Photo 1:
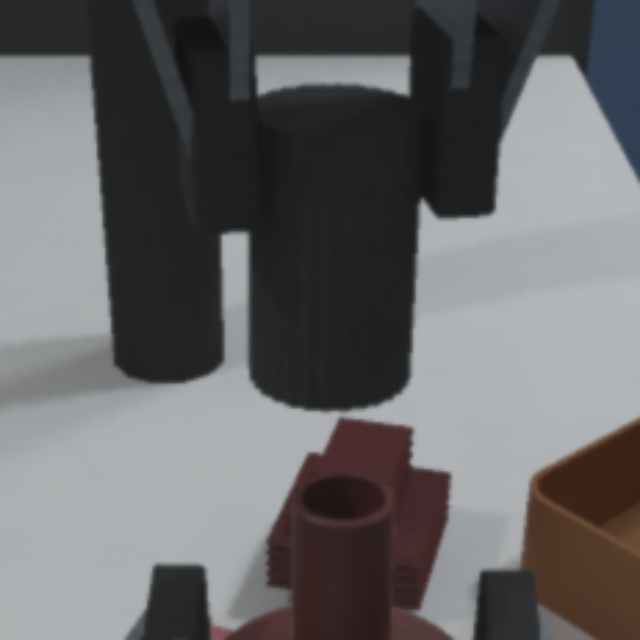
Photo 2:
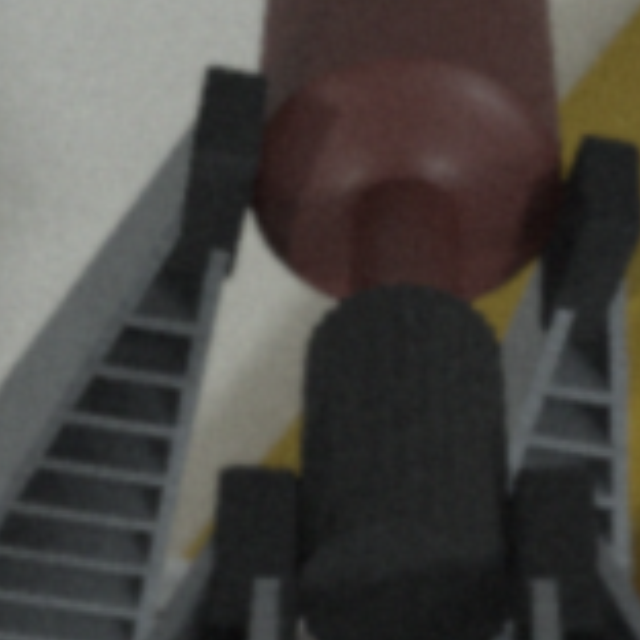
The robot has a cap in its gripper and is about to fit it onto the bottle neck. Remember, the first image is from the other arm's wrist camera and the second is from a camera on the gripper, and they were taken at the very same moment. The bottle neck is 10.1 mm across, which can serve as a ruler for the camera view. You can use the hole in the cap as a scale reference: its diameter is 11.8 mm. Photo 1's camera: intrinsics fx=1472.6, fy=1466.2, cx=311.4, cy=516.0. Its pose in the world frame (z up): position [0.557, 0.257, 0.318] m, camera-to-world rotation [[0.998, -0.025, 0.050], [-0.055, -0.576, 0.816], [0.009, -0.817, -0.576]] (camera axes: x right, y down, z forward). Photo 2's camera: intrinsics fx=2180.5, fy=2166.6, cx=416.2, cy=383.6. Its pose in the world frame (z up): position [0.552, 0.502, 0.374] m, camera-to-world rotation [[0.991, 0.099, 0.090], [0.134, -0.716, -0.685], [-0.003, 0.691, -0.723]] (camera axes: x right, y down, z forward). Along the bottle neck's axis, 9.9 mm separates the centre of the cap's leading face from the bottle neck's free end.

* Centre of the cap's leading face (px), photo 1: (329, 374)
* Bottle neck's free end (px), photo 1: (343, 497)
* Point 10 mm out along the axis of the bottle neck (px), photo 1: (345, 408)
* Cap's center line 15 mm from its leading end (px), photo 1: (332, 230)
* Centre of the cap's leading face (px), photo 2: (403, 360)
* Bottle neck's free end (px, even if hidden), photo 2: (404, 350)
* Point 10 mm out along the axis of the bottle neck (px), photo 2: (403, 428)
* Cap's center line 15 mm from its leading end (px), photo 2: (404, 488)
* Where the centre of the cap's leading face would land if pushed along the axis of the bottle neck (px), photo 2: (403, 284)
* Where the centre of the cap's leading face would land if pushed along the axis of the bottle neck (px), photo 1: (328, 460)
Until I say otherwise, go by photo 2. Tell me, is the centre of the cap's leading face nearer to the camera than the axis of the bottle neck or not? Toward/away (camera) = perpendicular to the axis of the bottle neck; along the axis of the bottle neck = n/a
Yes
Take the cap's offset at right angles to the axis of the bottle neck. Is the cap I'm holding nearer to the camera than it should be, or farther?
It's nearer than it should be.
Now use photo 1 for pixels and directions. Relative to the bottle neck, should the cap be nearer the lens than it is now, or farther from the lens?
Nearer
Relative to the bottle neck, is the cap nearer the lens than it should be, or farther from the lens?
Farther
